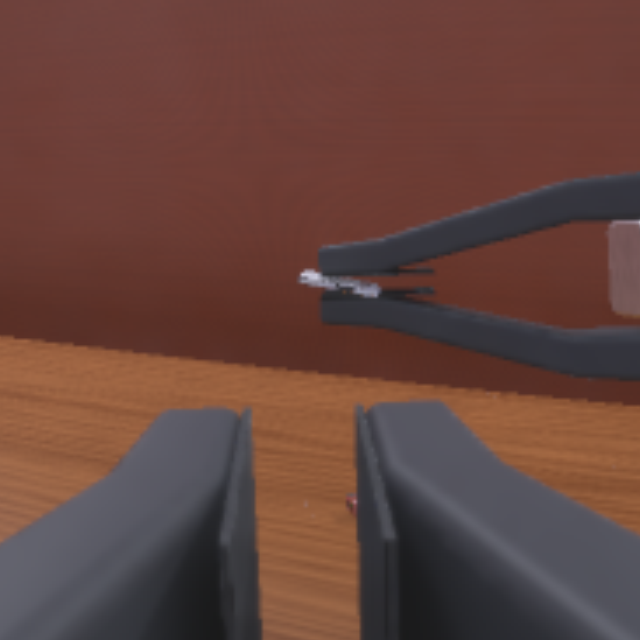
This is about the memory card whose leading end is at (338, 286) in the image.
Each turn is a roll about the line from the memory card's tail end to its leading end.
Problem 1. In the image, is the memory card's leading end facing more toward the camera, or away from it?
Toward
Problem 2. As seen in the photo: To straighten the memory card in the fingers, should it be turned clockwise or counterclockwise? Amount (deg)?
Counterclockwise, 13 degrees
